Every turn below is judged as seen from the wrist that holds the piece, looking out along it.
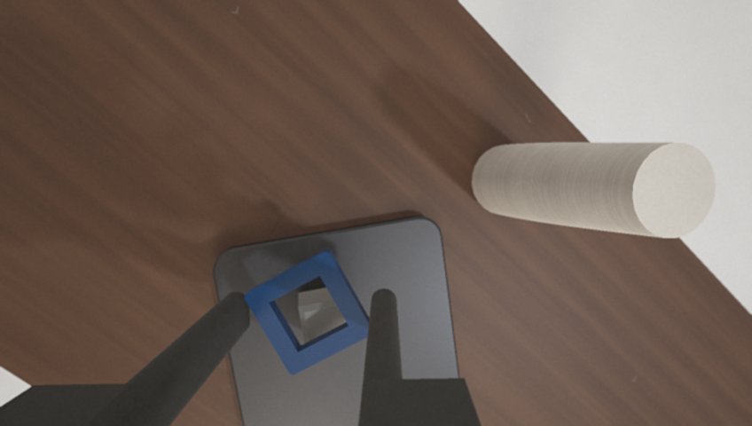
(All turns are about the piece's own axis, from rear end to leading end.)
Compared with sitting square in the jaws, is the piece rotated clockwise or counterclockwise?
counterclockwise
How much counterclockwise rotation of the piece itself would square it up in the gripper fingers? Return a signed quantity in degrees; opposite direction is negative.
-27
